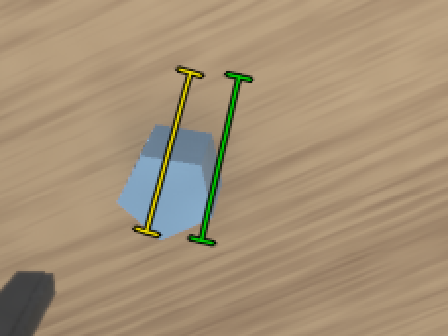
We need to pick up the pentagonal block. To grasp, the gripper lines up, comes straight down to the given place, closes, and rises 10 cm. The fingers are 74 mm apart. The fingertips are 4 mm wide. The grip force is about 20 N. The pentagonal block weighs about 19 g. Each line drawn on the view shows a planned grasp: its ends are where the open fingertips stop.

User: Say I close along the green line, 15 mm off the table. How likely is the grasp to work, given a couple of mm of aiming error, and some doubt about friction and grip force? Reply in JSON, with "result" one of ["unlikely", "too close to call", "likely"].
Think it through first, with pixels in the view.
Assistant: Open fingertips: (201, 240) and (238, 76)
Way in: clear.
The fingers overlap it by 8 mm from their tips.
They only catch its edge, so the first finger pushes it aside.
Answer: {"result": "unlikely"}
